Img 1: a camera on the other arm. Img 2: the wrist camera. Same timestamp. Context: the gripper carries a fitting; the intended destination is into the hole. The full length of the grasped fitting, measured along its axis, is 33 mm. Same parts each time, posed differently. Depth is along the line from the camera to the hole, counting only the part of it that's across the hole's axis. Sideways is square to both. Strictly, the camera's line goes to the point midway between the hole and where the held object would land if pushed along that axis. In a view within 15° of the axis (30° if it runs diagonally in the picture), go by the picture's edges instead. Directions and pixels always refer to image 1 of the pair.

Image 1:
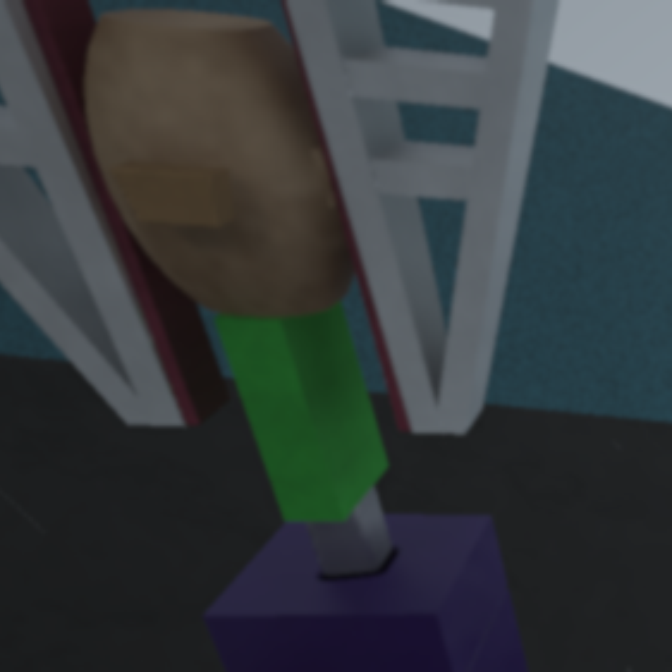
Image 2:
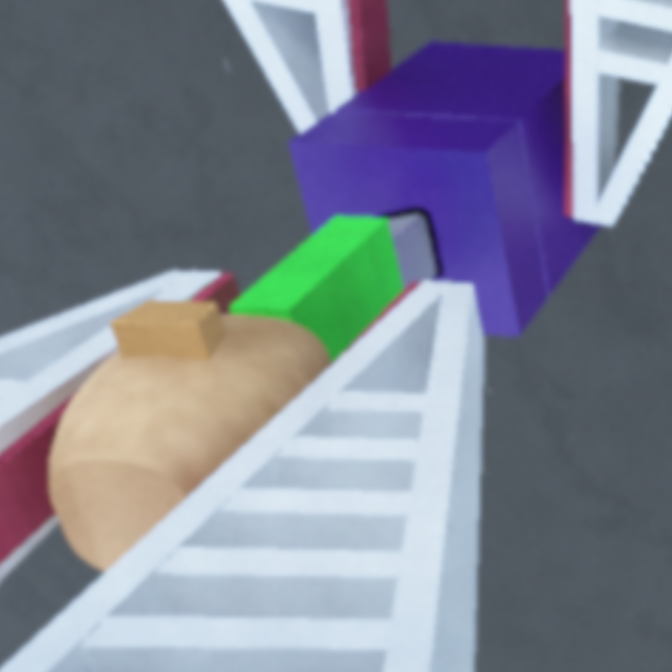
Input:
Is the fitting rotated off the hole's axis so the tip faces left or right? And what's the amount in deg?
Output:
0°

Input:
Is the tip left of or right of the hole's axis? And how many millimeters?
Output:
0.0 mm

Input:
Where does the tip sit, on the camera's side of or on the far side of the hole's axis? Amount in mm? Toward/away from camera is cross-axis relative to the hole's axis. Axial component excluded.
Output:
0.0 mm
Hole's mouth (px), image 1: (361, 560)
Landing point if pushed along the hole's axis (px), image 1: (361, 560)

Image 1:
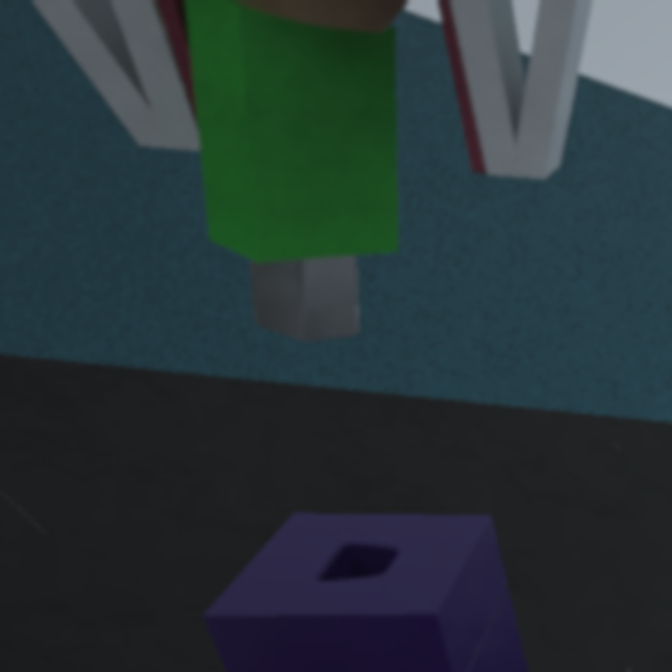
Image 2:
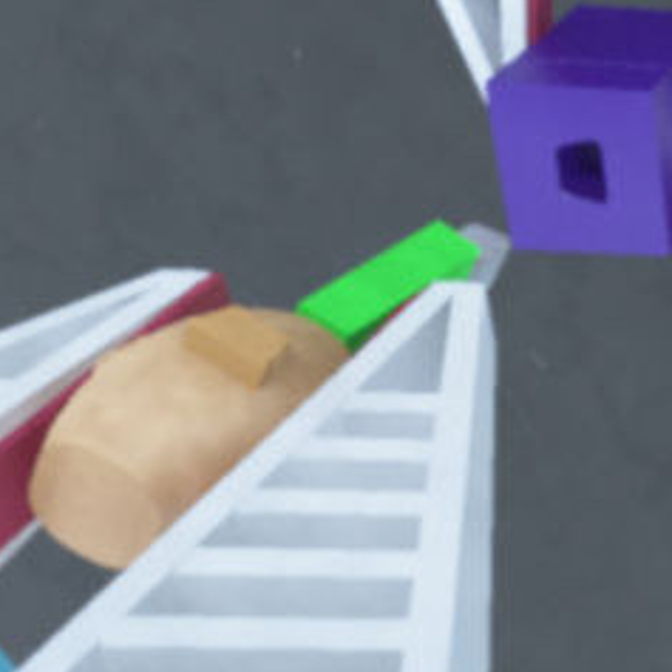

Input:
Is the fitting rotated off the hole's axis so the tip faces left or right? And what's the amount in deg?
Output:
Left, 11°

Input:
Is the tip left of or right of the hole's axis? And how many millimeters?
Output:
Right, 1.3 mm

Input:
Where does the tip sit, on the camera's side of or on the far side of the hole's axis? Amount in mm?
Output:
Camera's side, 1.0 mm
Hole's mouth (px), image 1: (361, 560)
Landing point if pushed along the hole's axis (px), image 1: (384, 563)

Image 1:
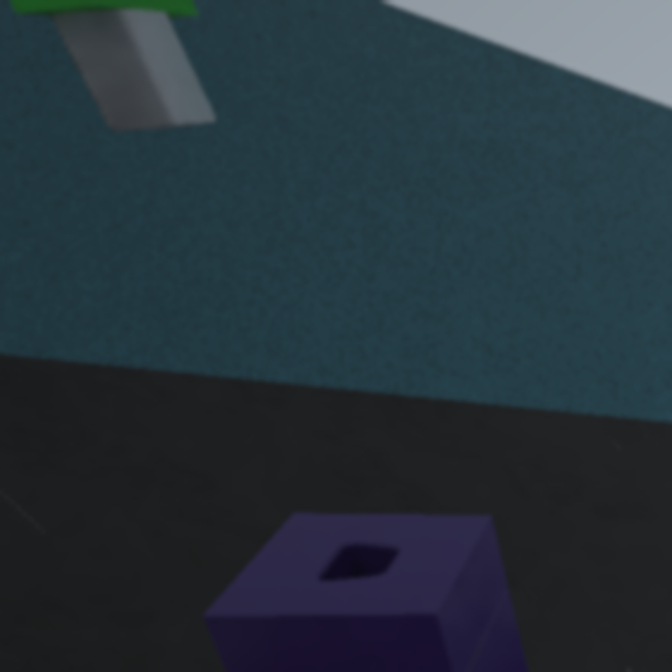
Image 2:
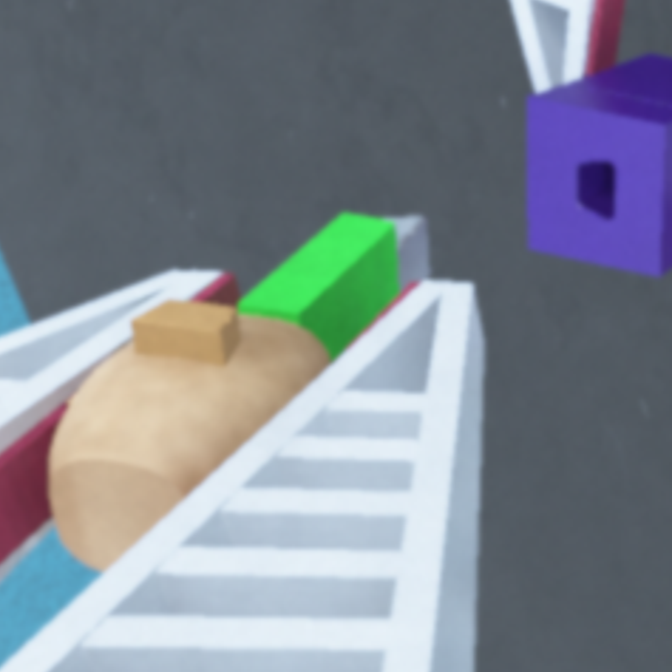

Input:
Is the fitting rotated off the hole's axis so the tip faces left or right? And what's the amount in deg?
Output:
Right, 8°

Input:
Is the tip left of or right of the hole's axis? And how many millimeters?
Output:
Left, 2.4 mm

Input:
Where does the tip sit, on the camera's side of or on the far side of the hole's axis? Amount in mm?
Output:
Camera's side, 3.2 mm
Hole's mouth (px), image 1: (361, 560)
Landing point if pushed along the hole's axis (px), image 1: (327, 586)

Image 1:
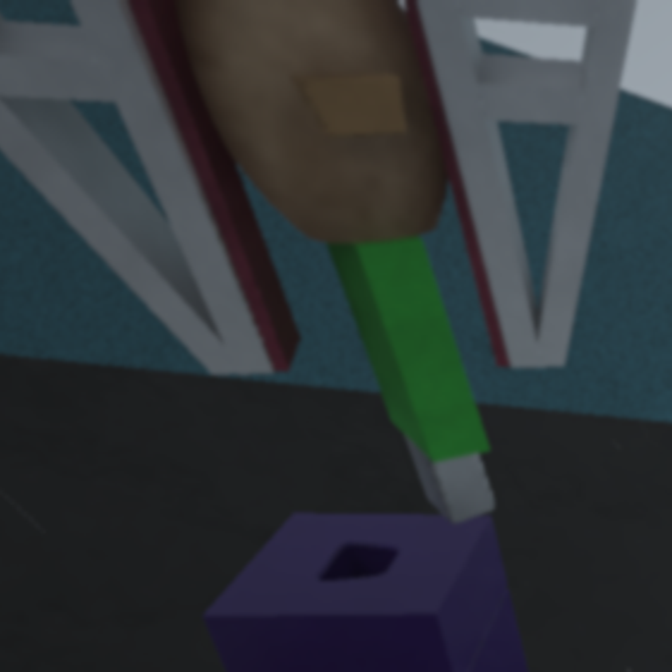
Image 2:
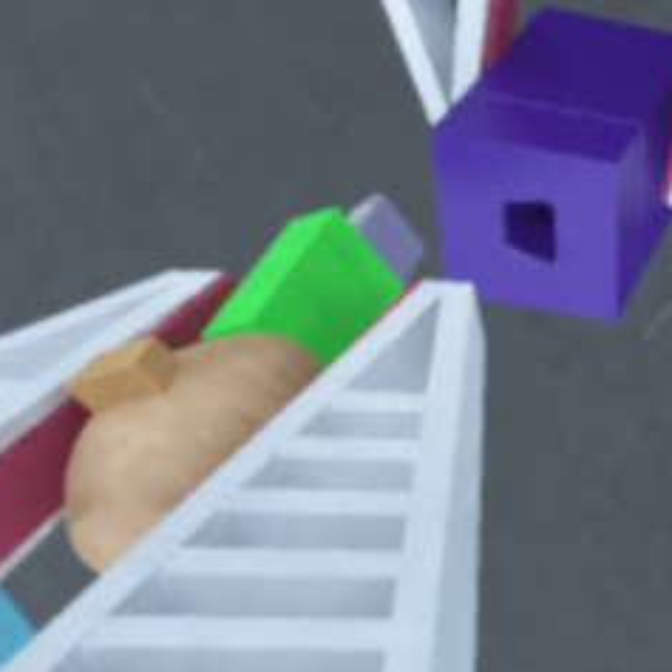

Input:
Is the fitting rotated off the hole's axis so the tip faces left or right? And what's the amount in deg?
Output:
Right, 4°

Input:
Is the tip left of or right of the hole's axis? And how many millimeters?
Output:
Right, 7.0 mm
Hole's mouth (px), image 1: (361, 560)
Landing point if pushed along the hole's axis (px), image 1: (480, 572)
